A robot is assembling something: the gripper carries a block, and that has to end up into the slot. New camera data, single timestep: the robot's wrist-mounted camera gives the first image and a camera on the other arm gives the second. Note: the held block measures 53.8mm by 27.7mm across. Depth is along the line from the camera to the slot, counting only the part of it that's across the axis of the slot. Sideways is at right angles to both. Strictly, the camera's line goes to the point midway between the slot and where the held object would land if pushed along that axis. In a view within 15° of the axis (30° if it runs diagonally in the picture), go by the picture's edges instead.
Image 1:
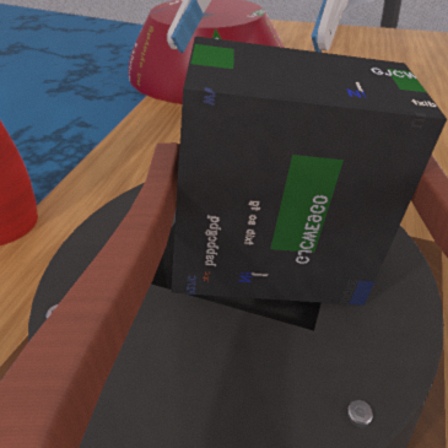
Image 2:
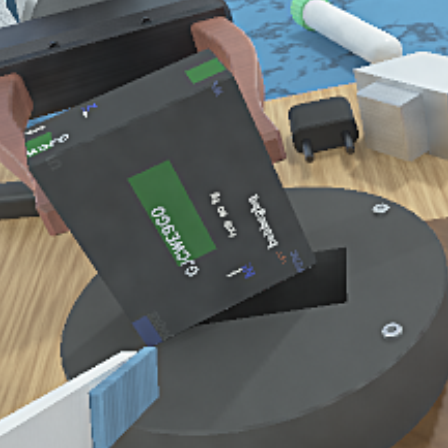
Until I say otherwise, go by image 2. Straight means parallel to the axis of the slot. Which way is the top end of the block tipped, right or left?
It's tipped left.
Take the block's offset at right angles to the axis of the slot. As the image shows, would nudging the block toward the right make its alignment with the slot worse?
No
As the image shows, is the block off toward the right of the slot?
No
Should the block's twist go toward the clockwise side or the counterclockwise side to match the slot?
clockwise
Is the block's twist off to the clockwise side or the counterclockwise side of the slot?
counterclockwise
